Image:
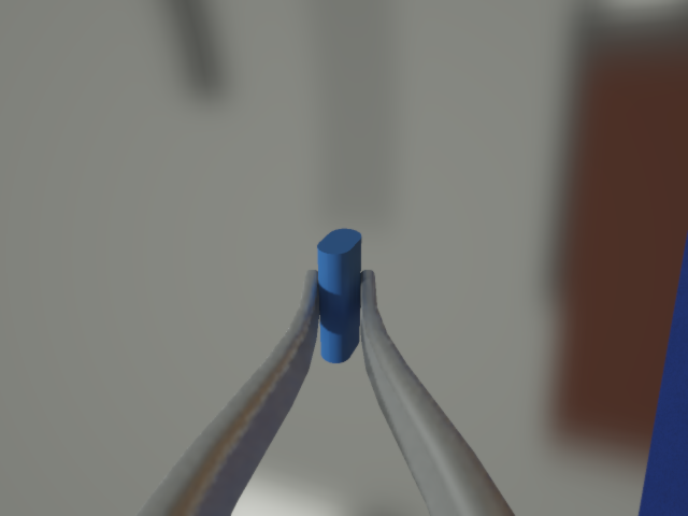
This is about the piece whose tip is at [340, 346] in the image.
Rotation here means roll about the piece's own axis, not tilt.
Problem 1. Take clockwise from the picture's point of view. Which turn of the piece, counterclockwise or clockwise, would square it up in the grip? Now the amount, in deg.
Counterclockwise, 23 degrees
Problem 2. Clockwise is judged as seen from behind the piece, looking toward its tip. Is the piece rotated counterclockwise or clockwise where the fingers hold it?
Clockwise
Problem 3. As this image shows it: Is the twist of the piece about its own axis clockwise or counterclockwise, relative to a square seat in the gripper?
Clockwise
